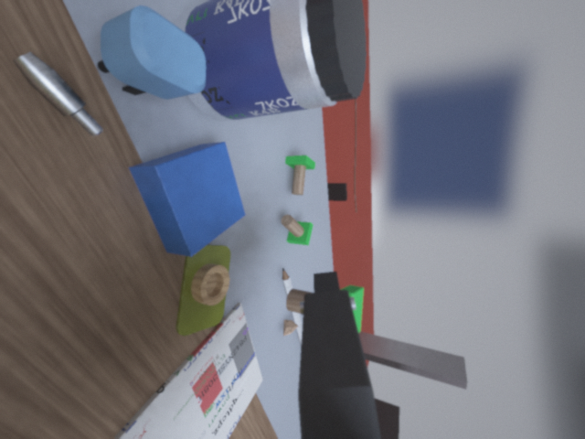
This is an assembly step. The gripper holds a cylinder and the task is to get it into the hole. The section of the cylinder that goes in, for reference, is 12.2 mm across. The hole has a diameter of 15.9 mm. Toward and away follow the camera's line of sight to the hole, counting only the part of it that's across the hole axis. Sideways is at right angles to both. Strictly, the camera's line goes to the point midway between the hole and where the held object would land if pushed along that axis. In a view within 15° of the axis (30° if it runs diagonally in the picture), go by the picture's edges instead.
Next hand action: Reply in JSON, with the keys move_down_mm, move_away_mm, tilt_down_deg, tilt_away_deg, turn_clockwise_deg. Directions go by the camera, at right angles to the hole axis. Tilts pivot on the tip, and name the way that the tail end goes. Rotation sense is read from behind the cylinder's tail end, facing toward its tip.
{"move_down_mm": 1.2, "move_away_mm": 0.2, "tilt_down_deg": 0, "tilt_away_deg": 0, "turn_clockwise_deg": 0}
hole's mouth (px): (216, 285)
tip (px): (291, 299)
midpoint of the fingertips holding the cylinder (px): (328, 296)
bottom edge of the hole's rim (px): (212, 297)
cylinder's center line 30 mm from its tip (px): (343, 310)
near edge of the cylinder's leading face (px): (286, 298)
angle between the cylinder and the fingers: 66 degrees
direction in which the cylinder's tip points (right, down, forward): [-0.89, -0.05, 0.45]
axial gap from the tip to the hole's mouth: 56 mm
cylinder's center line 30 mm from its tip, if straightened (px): (343, 310)
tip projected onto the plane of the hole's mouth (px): (216, 283)
